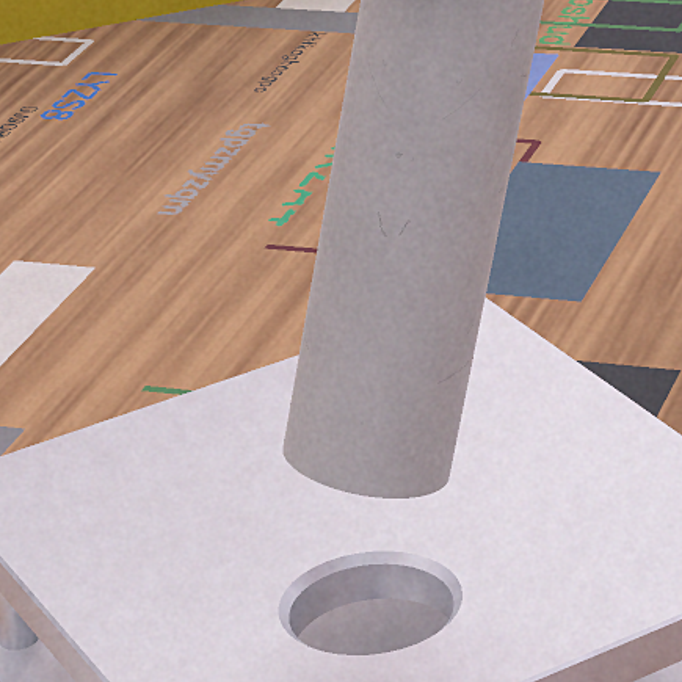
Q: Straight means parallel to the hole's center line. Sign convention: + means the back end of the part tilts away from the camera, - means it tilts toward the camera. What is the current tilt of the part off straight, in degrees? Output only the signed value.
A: +7

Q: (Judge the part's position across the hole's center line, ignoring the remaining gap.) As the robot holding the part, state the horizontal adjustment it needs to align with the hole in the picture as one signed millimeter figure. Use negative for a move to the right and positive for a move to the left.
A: +1 mm

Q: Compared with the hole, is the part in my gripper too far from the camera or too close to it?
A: It's too close to the camera.

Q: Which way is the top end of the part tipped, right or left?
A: It's tipped right.
